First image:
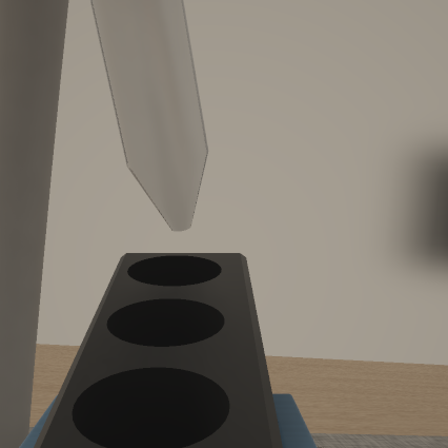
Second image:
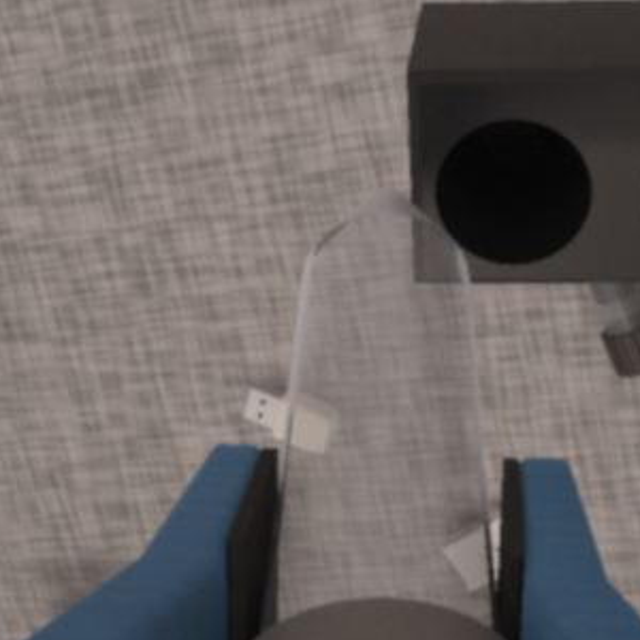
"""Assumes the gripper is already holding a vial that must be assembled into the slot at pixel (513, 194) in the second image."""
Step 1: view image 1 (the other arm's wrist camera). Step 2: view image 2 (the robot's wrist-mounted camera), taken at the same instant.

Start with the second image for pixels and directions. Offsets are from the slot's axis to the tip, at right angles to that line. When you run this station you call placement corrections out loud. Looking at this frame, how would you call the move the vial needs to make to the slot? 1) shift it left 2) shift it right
2
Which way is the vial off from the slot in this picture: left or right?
left
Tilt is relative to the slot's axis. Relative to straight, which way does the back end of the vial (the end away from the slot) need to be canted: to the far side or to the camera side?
Camera side
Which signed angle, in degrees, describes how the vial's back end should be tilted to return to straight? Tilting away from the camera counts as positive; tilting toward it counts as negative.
-9°
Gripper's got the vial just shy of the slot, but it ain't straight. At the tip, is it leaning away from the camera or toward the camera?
Toward
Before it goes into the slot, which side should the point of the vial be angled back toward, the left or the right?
It should be angled back toward the right.
